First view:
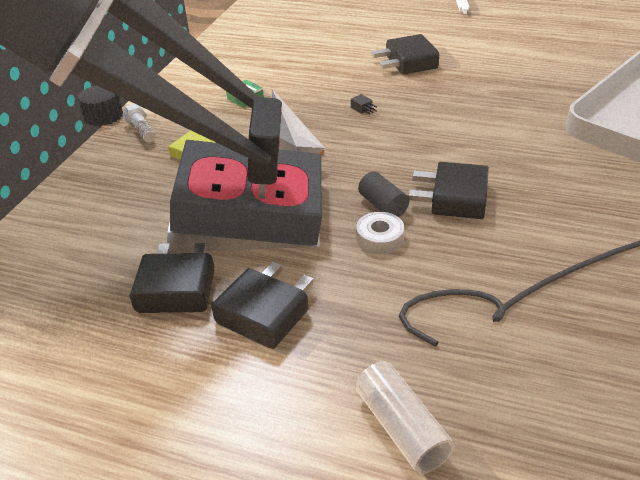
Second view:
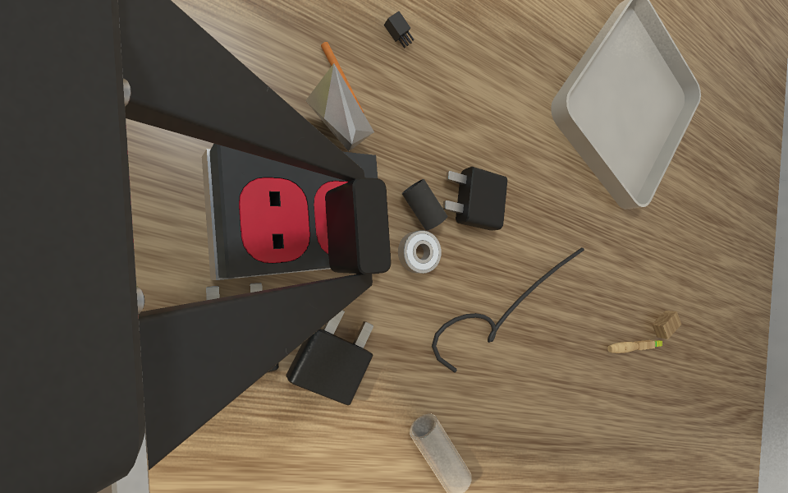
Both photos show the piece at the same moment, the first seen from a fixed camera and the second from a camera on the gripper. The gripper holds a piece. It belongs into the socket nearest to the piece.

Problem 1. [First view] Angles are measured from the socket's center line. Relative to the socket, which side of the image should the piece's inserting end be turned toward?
Left
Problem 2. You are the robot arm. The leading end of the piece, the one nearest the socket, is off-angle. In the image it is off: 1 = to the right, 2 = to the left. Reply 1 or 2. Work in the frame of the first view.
1
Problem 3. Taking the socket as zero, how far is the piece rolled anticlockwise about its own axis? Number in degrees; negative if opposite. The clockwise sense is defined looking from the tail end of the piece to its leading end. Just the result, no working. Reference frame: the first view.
-0.2
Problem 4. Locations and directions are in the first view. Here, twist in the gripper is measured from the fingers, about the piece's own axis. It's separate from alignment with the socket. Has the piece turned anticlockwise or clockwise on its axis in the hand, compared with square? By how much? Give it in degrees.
0.0°
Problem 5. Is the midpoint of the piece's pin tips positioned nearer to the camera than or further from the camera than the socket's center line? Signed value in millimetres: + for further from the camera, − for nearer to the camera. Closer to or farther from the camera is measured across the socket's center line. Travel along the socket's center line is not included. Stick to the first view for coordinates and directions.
-8.1
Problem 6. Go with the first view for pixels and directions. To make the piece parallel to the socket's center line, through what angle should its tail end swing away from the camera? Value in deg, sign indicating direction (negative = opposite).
1.3
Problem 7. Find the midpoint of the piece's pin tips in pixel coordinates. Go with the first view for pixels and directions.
x=262, y=185
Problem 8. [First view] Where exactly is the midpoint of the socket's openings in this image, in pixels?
x=280, y=183
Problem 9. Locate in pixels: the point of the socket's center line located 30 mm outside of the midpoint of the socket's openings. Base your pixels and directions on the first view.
x=285, y=143
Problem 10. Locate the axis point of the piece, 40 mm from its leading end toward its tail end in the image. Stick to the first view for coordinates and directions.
x=265, y=129
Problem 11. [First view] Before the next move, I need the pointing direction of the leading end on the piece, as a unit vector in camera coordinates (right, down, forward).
[-0.09, 0.75, 0.66]
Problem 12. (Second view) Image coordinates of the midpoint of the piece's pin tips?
x=330, y=232
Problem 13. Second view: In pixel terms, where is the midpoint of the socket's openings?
x=344, y=219
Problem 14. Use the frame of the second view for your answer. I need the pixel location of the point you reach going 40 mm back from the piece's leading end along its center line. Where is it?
x=363, y=227
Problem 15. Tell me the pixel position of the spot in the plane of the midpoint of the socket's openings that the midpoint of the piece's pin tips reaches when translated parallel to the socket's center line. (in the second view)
x=327, y=233
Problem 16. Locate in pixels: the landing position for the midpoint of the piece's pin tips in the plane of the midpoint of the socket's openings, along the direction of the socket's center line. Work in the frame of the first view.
x=262, y=189
